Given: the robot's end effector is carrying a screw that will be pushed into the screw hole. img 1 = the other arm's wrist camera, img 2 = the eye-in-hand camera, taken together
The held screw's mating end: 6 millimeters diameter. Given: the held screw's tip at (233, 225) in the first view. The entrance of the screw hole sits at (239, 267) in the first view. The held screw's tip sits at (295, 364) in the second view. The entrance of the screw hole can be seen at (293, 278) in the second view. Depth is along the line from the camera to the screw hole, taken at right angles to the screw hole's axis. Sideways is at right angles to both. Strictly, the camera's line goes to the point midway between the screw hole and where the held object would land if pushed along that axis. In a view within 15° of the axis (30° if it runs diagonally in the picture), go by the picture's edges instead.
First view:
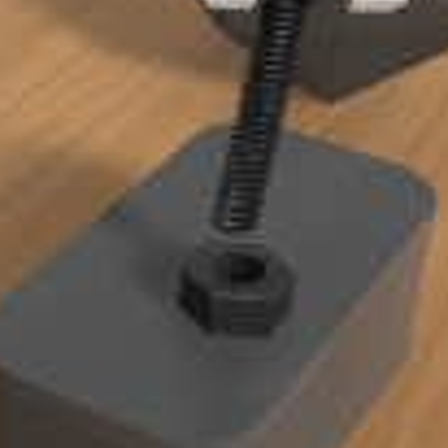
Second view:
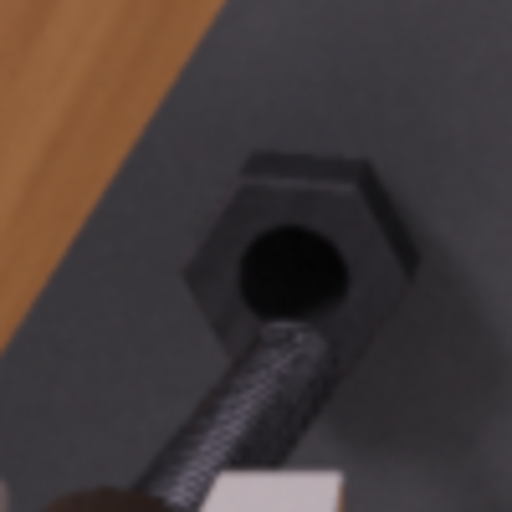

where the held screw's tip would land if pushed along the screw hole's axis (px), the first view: (231, 248)
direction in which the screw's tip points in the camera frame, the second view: [0.11, -0.34, 0.93]
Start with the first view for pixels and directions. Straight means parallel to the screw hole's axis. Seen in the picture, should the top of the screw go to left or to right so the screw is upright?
left
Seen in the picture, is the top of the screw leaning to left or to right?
right
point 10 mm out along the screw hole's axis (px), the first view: (247, 200)
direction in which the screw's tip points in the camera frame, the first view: [-0.13, 0.87, 0.48]
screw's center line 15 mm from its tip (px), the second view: (227, 452)
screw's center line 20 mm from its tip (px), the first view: (266, 85)
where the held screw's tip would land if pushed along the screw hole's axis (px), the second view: (304, 345)
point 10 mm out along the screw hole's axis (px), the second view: (268, 329)
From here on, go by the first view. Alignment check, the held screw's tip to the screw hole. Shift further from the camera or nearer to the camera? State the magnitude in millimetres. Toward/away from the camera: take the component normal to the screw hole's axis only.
4 mm nearer
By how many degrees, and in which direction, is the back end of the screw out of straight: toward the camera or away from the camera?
1.8°, away from the camera
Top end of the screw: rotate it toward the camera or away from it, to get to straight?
Toward
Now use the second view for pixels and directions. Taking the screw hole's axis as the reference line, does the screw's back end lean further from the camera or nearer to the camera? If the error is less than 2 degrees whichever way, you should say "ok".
further
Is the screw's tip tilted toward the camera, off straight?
Yes.
